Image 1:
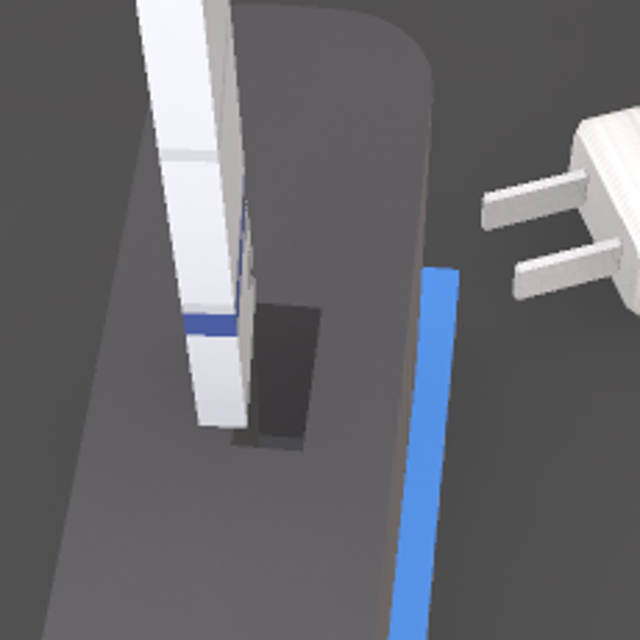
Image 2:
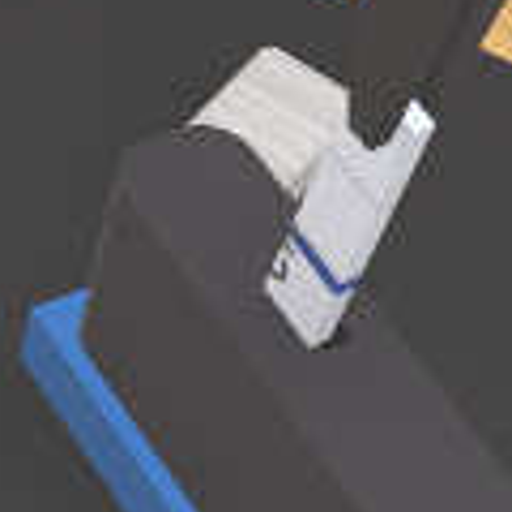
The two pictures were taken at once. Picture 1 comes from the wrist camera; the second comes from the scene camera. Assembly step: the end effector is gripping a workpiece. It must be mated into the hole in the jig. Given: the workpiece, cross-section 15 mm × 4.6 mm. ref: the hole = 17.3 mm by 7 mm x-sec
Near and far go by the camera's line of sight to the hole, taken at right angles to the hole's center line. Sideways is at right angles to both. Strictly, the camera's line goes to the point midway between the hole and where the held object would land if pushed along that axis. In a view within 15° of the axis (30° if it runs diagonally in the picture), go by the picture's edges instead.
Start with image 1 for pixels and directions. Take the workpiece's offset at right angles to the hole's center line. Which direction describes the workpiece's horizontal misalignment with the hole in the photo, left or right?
Left
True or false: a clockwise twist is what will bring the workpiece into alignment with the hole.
True
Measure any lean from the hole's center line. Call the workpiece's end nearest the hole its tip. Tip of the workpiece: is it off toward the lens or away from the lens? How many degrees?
Away from the lens, 7°
